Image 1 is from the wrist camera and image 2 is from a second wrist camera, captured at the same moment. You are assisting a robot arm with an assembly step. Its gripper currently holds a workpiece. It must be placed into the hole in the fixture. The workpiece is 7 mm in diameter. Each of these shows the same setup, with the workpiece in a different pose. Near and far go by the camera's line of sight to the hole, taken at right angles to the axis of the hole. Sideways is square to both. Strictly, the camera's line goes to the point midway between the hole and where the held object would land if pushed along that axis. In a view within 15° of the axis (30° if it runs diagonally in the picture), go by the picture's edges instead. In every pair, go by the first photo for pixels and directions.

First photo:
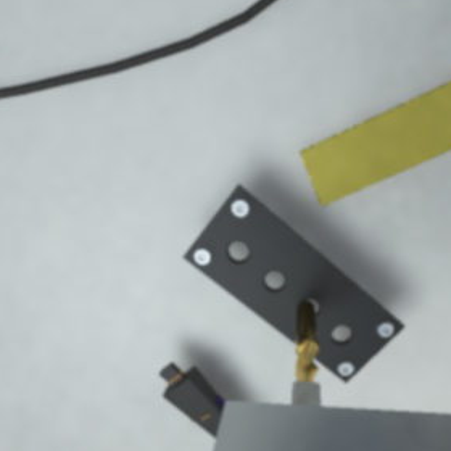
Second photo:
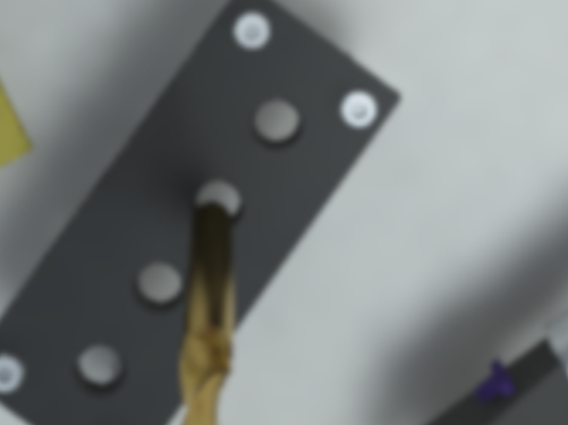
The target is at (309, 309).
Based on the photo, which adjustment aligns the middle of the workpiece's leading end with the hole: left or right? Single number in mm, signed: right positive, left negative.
1.2
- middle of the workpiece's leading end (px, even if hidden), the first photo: (305, 308)
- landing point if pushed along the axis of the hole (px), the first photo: (305, 306)

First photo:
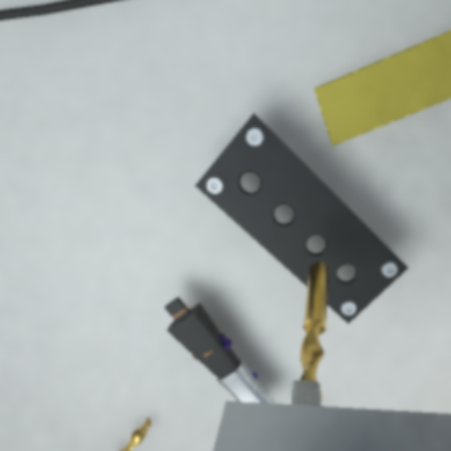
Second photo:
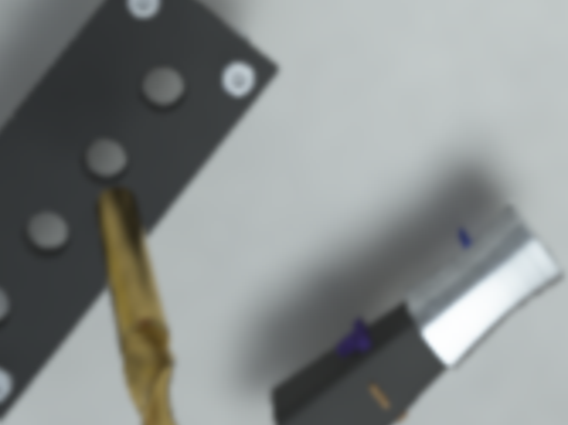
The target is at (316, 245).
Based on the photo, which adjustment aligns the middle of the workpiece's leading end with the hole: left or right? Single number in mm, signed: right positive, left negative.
-0.6
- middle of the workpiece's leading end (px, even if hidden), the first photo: (319, 269)
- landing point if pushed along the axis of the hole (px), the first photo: (317, 255)

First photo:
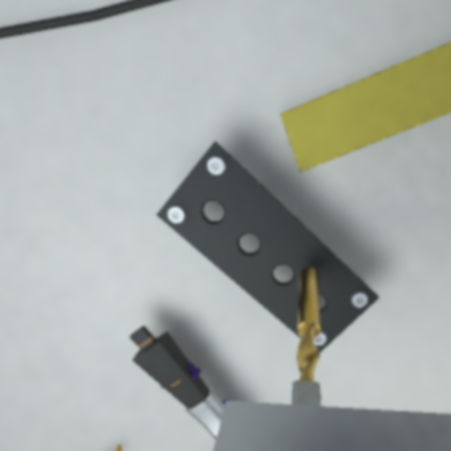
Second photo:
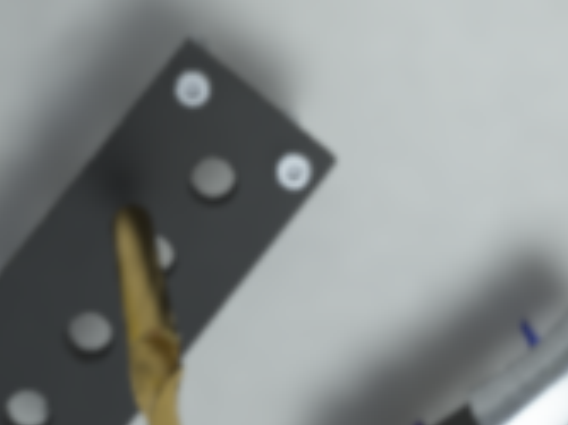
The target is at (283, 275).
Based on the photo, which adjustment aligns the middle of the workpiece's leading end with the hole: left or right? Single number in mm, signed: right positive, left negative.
-9.5
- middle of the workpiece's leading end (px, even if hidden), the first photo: (308, 274)
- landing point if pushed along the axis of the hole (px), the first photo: (308, 269)

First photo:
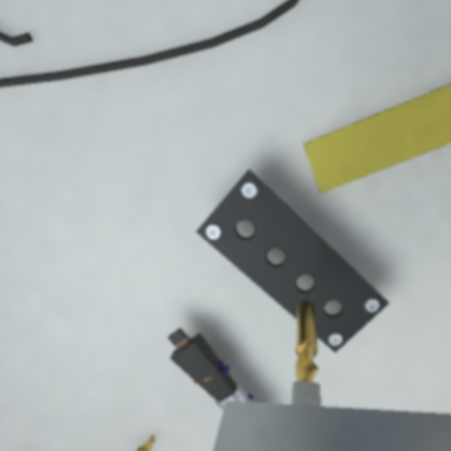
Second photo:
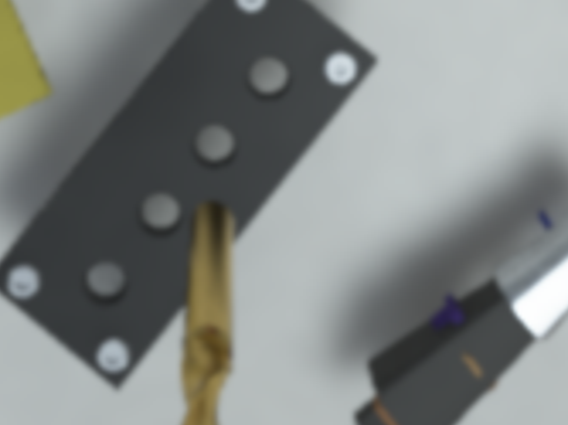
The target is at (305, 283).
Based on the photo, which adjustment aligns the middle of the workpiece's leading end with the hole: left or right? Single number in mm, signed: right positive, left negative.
0.0
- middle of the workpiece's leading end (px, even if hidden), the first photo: (305, 308)
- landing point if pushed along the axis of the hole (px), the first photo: (305, 283)

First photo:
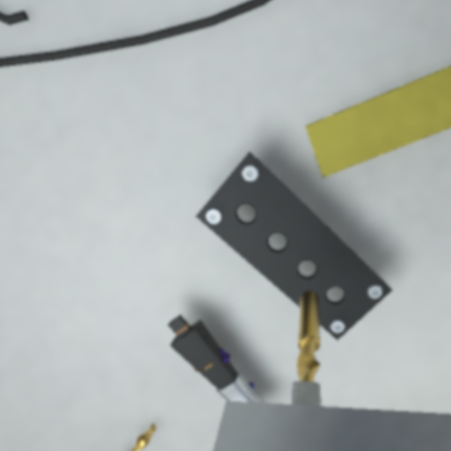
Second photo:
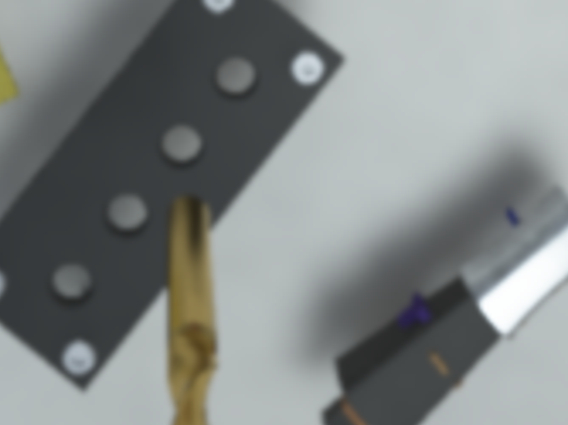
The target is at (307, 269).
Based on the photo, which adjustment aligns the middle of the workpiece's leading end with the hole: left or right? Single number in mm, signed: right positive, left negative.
-0.7
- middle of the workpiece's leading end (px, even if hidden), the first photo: (309, 298)
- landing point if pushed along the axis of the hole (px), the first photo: (308, 274)

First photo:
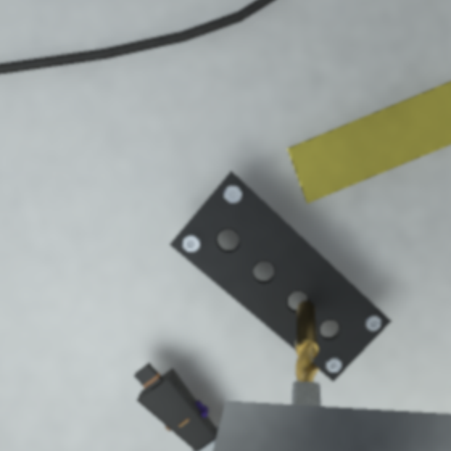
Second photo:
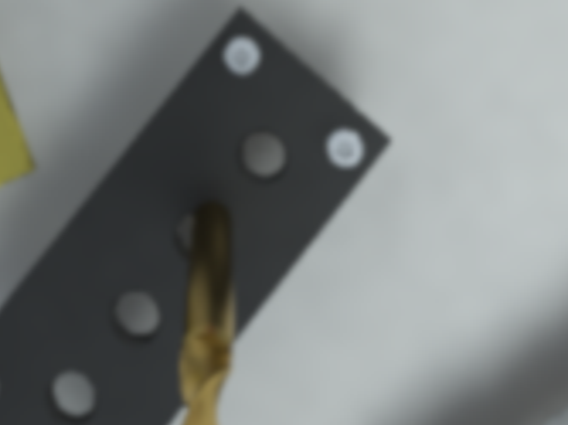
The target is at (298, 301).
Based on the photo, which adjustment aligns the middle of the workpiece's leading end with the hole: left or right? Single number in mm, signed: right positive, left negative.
-1.3
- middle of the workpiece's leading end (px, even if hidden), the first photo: (305, 308)
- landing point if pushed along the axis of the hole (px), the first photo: (305, 307)
